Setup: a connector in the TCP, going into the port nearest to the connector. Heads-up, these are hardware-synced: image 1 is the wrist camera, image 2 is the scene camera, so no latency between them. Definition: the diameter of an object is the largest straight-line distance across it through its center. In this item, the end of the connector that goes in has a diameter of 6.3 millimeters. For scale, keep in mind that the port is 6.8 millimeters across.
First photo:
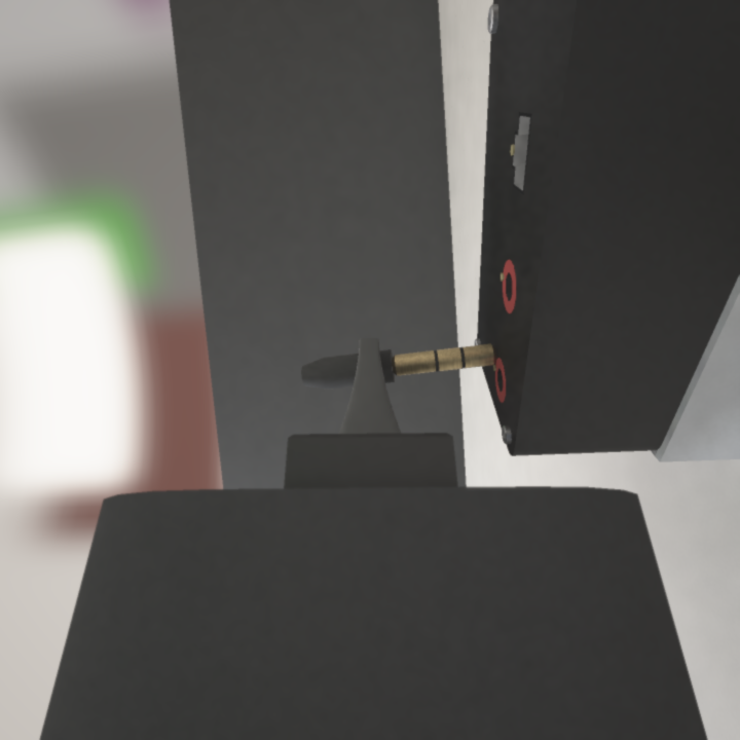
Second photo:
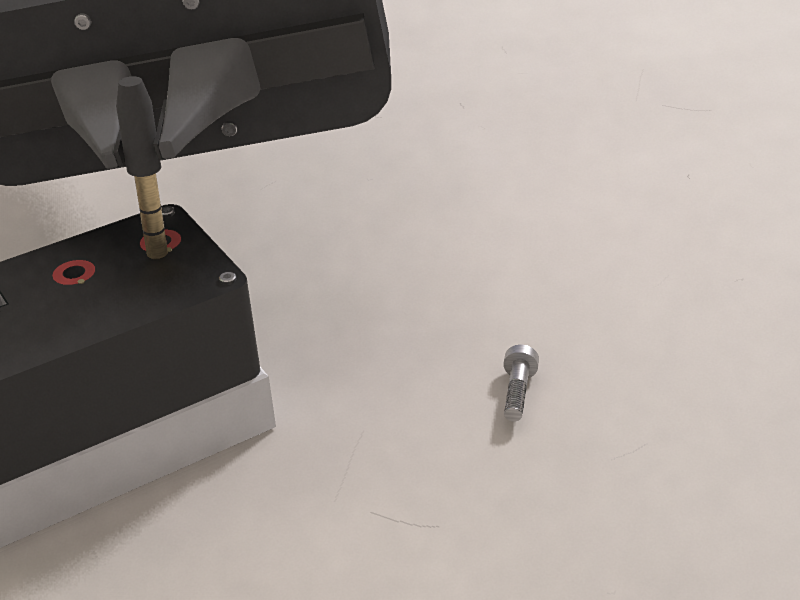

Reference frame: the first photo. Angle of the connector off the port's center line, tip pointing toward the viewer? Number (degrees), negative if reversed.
0
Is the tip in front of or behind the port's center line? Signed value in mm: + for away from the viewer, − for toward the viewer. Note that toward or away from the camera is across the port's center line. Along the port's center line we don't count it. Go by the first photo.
+3.5
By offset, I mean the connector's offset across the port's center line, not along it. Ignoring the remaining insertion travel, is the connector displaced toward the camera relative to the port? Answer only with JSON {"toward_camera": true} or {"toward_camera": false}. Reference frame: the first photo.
{"toward_camera": false}
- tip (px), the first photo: (494, 354)
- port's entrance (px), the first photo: (500, 380)
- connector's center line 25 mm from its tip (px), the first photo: (409, 363)
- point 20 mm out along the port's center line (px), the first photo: (428, 384)
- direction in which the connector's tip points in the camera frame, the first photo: [0.99, -0.11, -0.12]
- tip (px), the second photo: (157, 255)
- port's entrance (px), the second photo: (160, 241)
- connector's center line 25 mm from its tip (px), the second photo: (146, 183)
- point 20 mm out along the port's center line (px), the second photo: (149, 185)
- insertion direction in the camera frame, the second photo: [0.05, 0.80, 0.60]
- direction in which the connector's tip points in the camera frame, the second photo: [0.03, 0.82, 0.57]
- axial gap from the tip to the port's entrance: 0.3 mm
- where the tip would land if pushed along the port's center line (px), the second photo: (157, 256)
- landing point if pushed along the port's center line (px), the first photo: (495, 354)
